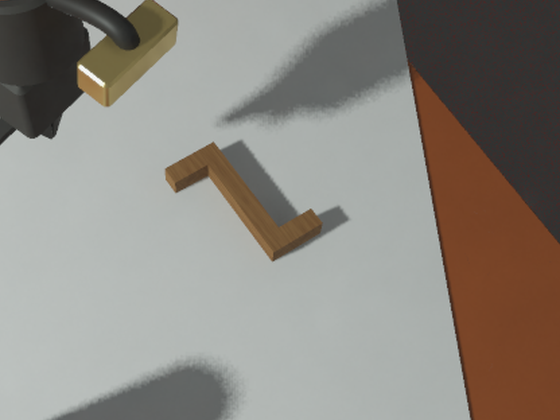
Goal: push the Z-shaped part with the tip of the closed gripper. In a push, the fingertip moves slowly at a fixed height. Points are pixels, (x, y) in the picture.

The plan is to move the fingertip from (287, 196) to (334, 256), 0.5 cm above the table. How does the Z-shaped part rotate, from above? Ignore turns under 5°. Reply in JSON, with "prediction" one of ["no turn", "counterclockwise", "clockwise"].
{"prediction": "clockwise"}
